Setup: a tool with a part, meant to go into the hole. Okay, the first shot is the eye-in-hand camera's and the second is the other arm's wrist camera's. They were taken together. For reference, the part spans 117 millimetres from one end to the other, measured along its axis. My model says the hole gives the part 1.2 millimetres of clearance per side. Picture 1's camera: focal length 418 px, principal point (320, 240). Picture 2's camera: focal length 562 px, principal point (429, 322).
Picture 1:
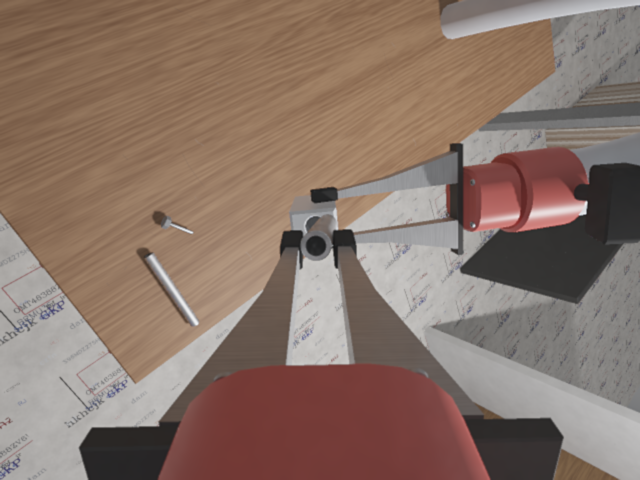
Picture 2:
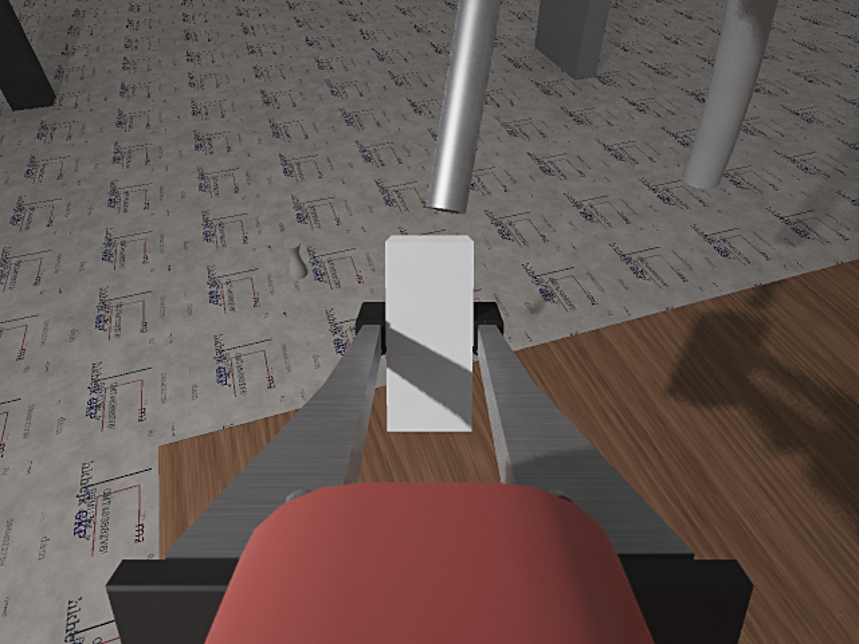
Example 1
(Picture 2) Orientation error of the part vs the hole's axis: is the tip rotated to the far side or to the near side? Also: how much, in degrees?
near side, 2 degrees

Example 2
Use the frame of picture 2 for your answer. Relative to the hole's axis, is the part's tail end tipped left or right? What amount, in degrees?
right, 9 degrees

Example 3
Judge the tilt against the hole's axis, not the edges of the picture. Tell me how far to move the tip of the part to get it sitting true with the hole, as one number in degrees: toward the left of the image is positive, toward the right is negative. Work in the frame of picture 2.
-9°

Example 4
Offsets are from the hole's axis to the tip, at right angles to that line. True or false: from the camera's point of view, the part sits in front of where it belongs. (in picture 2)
True

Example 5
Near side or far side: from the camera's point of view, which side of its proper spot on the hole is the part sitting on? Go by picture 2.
Near side

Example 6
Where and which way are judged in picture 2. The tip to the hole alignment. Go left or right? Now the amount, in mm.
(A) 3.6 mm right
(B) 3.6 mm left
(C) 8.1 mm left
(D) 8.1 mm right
B
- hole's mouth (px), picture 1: (315, 226)
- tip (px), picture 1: (327, 223)
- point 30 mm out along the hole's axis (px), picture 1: (314, 237)
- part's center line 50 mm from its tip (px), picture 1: (323, 230)
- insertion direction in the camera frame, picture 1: [0.01, -0.28, 0.96]
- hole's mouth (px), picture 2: (435, 235)
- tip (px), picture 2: (445, 210)
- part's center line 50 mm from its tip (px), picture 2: (471, 52)
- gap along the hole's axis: 8.0 mm
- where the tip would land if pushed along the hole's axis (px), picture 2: (445, 235)
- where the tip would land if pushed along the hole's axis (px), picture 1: (327, 220)
